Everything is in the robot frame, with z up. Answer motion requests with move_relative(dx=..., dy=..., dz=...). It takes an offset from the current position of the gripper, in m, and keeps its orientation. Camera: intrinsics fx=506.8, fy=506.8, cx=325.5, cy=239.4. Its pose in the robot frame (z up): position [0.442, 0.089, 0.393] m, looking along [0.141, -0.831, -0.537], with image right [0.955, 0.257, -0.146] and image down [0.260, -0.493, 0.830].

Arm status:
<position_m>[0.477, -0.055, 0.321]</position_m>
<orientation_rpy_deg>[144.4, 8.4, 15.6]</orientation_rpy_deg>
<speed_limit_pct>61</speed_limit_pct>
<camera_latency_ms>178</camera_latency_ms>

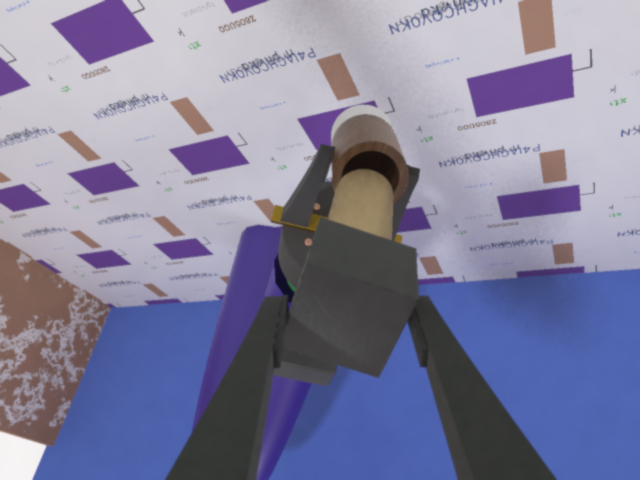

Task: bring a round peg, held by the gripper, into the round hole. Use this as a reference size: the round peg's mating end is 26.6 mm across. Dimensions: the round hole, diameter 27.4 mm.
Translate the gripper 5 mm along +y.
move_relative(dx=0.000, dy=0.005, dz=0.000)
